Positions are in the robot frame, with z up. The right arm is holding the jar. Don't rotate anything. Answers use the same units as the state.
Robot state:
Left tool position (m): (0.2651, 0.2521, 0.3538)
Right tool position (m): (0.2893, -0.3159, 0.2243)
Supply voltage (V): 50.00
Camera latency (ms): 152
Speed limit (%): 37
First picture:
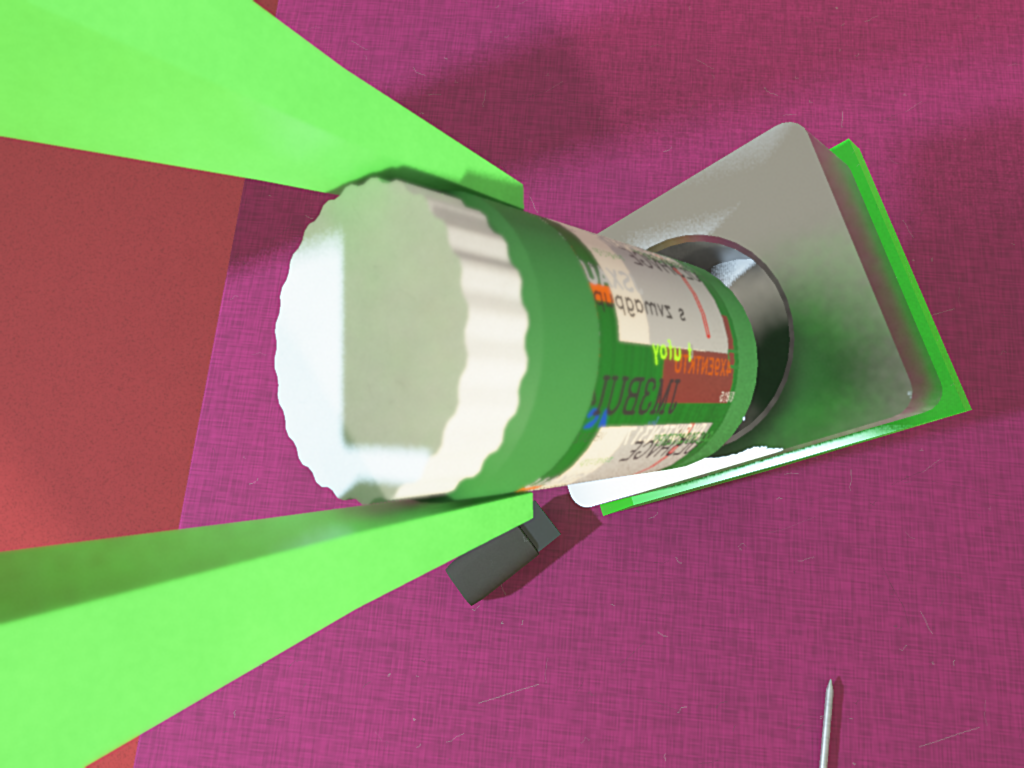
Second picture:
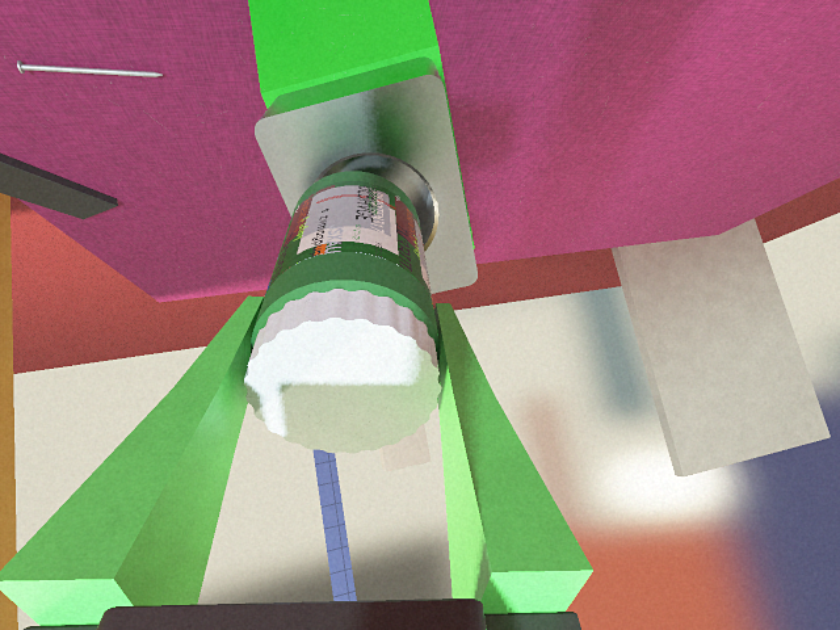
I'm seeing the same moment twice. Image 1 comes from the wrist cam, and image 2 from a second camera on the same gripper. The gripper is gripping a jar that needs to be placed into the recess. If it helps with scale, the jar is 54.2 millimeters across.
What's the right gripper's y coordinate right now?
-0.3159 m
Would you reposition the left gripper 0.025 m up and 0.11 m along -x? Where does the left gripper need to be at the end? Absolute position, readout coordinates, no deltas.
(0.1551, 0.2521, 0.3788)
